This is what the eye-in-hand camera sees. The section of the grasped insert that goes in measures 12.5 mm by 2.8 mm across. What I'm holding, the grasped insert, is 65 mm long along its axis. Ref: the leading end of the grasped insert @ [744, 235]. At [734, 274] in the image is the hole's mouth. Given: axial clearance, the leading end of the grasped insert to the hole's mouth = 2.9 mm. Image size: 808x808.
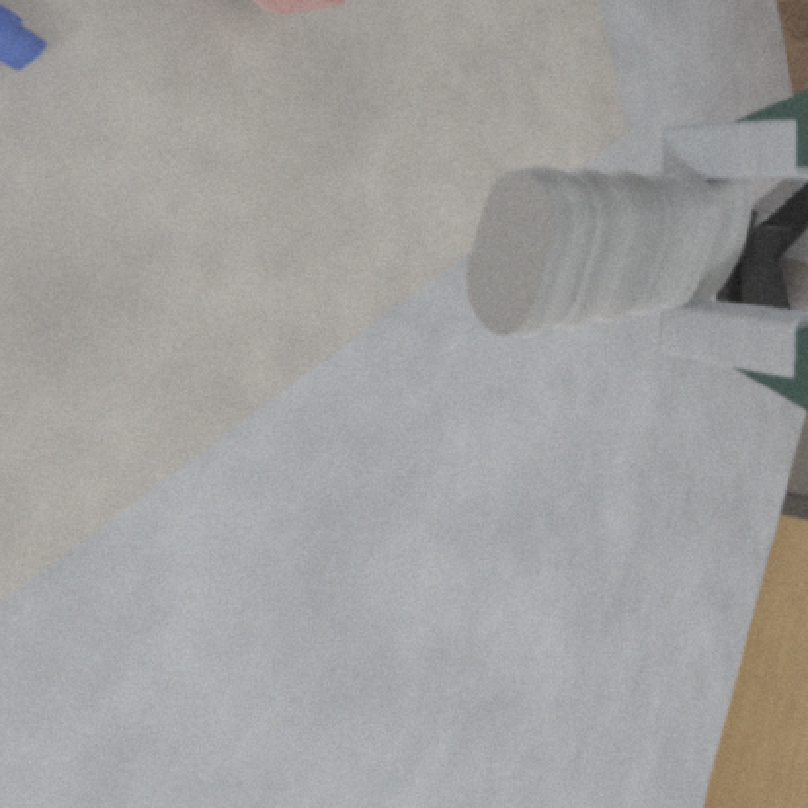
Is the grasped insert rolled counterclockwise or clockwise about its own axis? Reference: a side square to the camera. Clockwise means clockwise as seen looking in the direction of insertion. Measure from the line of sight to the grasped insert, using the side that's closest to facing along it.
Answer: Clockwise
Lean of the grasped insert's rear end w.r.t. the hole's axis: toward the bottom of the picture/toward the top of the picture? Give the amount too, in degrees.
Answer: 0°
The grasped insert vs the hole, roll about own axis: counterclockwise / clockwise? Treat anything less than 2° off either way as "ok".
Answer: Clockwise
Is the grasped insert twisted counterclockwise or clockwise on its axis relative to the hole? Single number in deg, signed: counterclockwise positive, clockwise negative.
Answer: -23
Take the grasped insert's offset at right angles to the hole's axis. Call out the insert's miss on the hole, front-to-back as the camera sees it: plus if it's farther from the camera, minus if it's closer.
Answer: -5.6 mm
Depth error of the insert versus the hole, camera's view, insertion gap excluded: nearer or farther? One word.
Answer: nearer
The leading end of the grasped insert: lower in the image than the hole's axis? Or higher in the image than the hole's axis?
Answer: Higher
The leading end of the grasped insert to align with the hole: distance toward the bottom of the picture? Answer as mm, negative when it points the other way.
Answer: 8.1
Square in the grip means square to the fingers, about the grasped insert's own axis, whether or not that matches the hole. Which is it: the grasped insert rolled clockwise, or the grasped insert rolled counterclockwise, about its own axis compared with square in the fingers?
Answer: Clockwise
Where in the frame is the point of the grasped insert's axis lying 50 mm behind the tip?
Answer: [581, 247]
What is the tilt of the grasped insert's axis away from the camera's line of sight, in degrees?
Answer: 31°
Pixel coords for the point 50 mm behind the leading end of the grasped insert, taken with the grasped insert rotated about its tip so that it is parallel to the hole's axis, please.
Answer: [581, 247]
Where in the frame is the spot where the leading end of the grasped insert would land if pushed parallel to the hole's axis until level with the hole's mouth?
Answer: [751, 235]
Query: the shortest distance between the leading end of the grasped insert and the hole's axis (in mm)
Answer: 9.9 mm
